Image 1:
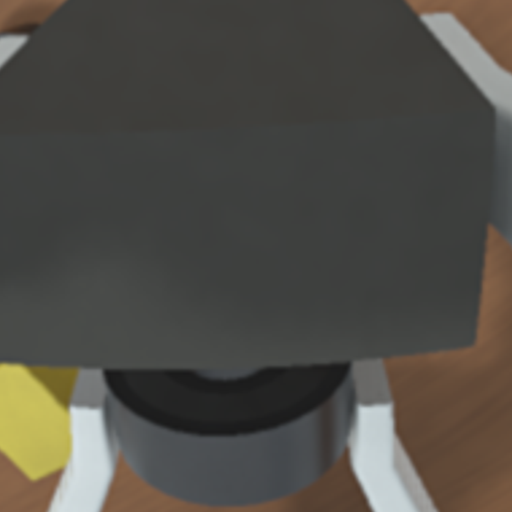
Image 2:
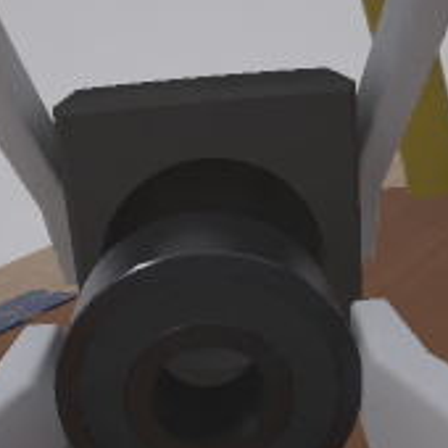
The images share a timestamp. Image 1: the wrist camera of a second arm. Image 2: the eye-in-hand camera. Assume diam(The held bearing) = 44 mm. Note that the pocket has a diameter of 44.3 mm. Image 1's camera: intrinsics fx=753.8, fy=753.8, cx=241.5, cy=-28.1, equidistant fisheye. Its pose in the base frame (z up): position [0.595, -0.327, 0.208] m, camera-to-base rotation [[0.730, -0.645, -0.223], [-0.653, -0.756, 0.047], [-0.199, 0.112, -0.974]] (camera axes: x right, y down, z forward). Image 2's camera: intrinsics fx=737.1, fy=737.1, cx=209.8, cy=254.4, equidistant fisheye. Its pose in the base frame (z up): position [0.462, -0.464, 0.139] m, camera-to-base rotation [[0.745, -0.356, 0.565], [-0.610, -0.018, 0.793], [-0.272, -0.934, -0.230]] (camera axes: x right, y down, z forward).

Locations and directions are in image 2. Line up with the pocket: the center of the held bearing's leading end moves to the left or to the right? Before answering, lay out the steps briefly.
Leading end at (206, 341), pocket at (213, 269)
Gap along the axis ≈ 26.4 mm
Pushed straight in, it lands at (204, 282)
Its miss has a component of 10.1 px to the left
Scale that way ≈ 5.11 px/mm
Offset = 10.1 / 5.11 = 2.0 mm
Final answer: Right
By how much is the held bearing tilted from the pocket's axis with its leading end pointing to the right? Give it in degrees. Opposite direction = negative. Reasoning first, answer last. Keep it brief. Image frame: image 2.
Leading end at (206, 341)
10 mm back along its center line: (208, 370)
If it were straight, that would be at (208, 370)
The difference has a component of 0.0 px to the right
At about 6.62 px/mm, that's 0.0 / 6.62 = 0.0 mm
Its rear end leans asin(0.0 / 10) = 0° that way
Final answer: 0
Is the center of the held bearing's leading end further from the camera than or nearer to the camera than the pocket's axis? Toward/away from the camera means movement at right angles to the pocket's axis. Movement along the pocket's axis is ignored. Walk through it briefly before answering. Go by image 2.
Image 2: leading end at (206, 341), pocket at (213, 269)
Image 1: leading end at (226, 348), pocket at (227, 230)
Let g be the gap along the axis, d the offset away from image 2's camera, and s the offset to the right in image 2
s ≈ -2.0 mm
In image 2 it looks 11.7 mm out along the axis: 0.35 g + 0.94 d + 0.02 s = 11.7
In image 1 it looks 21.2 mm out along the axis: 0.86 g - 0.51 d + 0.02 s = 21.2
Solving: g = 26.3 mm, d = 2.7 mm
Final answer: Further
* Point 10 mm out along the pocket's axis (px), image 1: (232, 282)
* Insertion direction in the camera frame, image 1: [-0.06, -0.98, -0.20]
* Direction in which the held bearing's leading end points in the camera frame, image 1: [-0.06, -0.98, -0.20]
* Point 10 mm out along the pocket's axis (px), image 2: (215, 288)
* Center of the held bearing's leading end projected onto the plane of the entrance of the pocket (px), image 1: (215, 222)
